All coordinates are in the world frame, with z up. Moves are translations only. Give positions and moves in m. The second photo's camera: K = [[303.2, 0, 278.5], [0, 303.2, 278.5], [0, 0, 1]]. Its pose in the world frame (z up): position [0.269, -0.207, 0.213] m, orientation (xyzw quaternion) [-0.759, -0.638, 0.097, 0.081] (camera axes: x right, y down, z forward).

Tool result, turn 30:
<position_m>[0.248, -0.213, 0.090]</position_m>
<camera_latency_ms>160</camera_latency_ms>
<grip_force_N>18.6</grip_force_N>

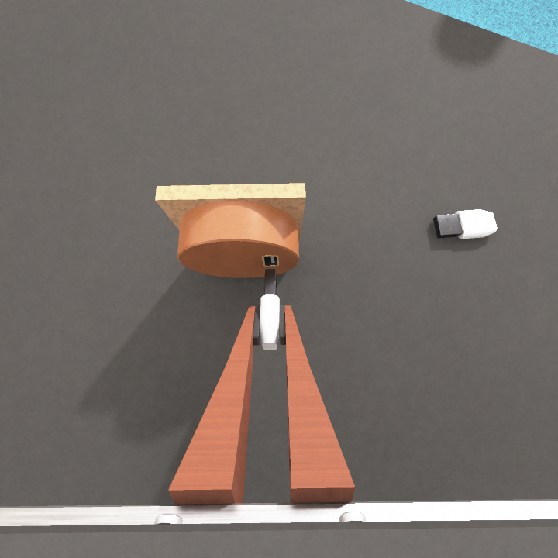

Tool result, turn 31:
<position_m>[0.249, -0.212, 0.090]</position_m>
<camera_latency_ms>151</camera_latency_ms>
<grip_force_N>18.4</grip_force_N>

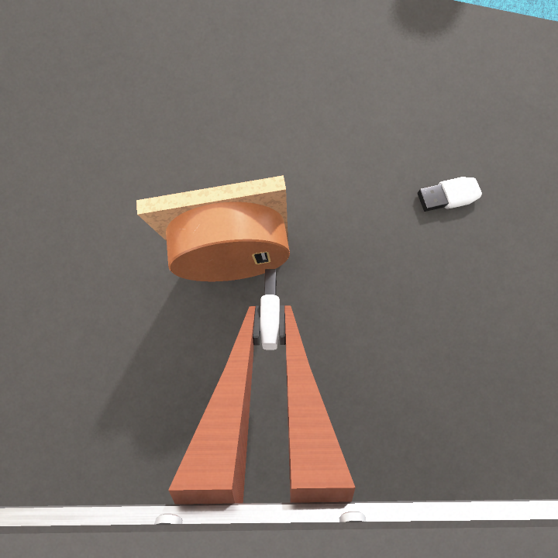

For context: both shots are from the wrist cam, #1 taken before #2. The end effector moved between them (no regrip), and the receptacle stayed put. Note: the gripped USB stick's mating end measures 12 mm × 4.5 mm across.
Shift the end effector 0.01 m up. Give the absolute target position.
[0.249, -0.212, 0.100]
